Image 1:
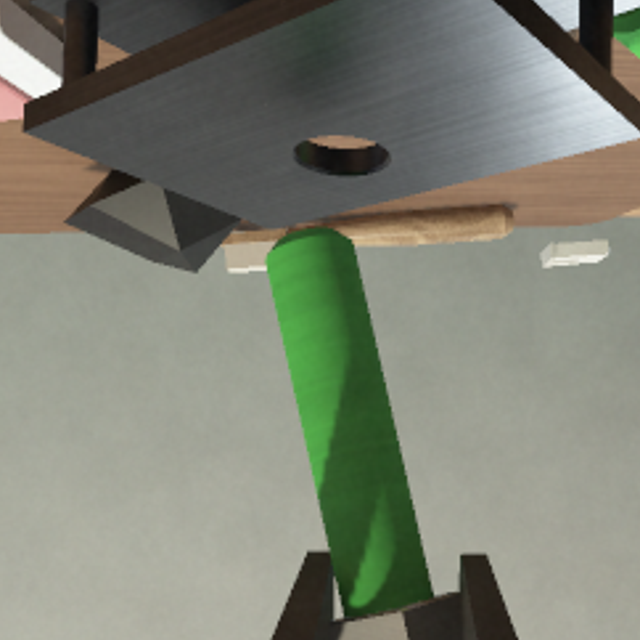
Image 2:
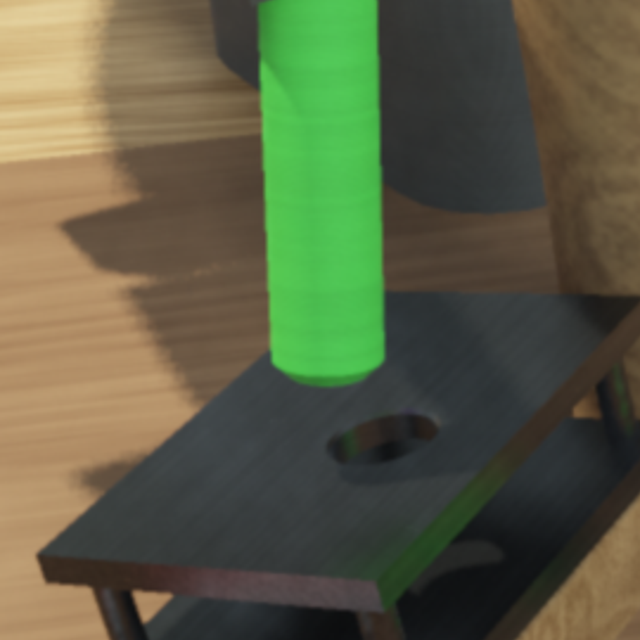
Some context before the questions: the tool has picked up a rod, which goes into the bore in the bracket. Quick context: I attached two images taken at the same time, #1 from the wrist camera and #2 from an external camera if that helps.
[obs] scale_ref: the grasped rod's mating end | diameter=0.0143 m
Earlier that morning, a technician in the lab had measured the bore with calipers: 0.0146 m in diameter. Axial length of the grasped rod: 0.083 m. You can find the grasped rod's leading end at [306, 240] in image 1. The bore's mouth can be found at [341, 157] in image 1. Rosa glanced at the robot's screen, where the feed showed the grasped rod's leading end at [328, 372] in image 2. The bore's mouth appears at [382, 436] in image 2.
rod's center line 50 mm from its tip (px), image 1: [376, 548]
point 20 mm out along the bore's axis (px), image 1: [338, 282]
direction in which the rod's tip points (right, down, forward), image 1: [-0.22, -0.97, 0.06]
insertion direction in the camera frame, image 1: [0.02, -1.00, 0.07]
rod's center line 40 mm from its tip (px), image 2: [319, 63]
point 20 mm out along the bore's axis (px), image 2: [345, 300]
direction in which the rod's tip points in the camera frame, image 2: [-0.01, 0.91, 0.41]
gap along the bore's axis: 12.6 mm
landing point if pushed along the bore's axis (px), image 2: [352, 457]
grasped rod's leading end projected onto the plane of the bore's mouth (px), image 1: [308, 162]
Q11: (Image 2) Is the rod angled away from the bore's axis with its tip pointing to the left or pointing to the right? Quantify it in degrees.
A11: left, 13.4°
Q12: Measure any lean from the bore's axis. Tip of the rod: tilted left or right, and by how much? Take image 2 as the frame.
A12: Left by 13.4°
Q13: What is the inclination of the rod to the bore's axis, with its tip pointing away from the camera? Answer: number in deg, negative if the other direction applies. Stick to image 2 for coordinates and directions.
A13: -4.0
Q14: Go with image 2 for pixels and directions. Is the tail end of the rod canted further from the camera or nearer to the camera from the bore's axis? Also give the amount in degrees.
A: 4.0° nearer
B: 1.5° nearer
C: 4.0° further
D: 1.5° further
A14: C
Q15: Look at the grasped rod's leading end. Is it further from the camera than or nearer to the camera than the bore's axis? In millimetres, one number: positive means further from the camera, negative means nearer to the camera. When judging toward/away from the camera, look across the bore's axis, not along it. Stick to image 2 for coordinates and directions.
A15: -3.9
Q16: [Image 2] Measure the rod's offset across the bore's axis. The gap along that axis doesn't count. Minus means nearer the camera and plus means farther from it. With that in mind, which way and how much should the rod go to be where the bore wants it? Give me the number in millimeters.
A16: +3.9 mm
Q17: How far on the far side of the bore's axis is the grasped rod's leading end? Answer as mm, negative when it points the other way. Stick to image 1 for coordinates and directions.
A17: 3.0
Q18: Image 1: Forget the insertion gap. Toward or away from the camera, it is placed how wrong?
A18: Too far away from the camera
